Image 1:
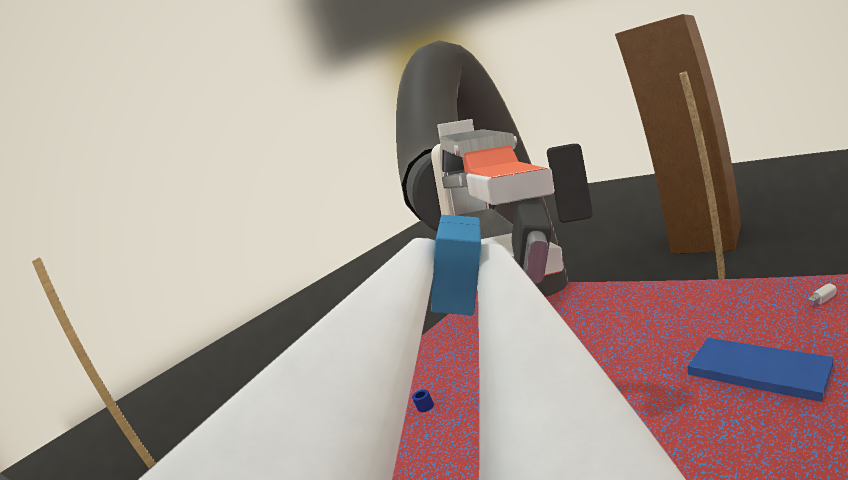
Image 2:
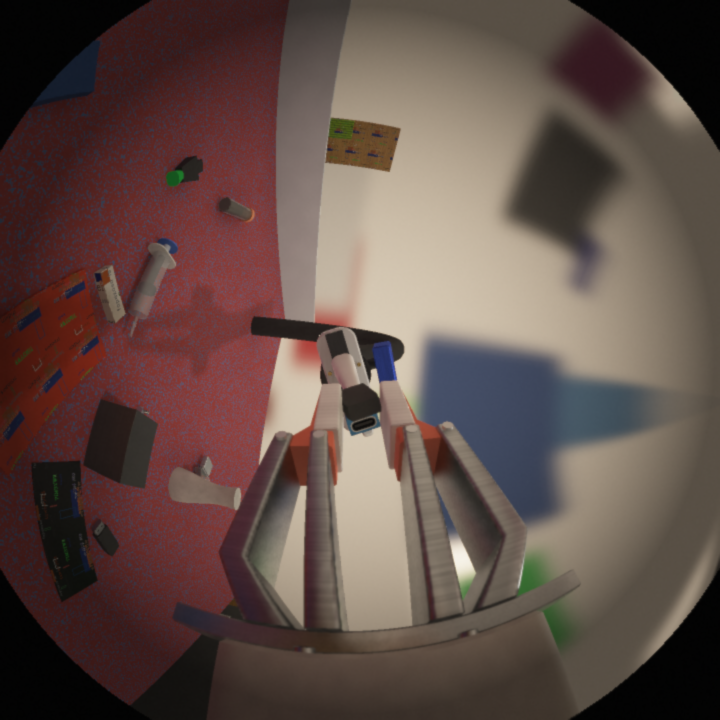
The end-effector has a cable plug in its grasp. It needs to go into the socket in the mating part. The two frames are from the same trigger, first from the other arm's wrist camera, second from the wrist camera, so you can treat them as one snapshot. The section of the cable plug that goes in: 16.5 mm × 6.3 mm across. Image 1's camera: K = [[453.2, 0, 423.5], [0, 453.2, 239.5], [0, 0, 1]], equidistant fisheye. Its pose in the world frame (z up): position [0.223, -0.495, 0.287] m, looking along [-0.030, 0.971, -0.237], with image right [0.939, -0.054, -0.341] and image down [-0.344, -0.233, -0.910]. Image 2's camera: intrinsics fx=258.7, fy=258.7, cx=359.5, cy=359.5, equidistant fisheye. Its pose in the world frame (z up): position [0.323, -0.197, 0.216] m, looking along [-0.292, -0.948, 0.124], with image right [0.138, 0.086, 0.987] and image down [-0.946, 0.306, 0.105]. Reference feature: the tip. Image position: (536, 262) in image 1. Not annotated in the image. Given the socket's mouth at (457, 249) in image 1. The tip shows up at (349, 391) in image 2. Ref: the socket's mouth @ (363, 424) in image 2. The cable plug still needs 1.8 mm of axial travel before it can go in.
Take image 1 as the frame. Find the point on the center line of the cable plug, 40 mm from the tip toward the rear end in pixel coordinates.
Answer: (524, 216)

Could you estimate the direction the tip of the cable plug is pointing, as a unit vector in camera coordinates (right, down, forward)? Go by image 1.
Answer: [-0.10, 0.43, -0.90]

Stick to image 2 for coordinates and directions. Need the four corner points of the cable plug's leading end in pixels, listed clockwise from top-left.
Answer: (336, 391), (359, 383), (361, 392), (338, 399)

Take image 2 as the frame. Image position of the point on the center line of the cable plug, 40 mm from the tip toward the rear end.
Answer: (365, 408)

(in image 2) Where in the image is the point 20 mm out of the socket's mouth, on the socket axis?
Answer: (368, 435)

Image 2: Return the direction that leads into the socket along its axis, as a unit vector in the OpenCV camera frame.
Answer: [-0.14, -0.14, 0.98]

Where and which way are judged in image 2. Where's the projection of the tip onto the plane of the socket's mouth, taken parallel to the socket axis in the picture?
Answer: (348, 391)

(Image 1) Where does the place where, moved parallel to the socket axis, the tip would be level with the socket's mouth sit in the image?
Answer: (537, 264)

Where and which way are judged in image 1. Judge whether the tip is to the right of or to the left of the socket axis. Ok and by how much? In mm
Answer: right, 25.1 mm

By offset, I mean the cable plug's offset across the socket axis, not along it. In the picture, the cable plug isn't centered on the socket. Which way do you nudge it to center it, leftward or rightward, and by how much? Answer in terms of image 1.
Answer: Leftward, 25.1 mm

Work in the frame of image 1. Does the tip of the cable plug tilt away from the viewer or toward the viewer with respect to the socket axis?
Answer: away

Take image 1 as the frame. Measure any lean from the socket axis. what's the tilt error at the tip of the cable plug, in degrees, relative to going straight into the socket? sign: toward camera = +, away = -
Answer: -7°

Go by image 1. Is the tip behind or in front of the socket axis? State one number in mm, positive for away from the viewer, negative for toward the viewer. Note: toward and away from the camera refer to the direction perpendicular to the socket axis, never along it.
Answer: 9.7

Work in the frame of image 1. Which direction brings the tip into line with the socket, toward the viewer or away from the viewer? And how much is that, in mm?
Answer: toward, 9.7 mm

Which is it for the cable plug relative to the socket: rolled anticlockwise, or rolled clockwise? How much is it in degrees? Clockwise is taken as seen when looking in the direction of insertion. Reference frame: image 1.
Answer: clockwise, 1 degree

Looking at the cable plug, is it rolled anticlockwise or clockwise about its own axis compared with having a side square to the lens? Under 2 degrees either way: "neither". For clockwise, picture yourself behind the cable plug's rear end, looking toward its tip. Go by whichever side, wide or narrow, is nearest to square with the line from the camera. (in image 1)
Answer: anticlockwise

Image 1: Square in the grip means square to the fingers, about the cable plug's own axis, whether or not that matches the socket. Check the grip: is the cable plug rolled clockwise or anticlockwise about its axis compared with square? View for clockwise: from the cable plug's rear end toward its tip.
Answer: anticlockwise
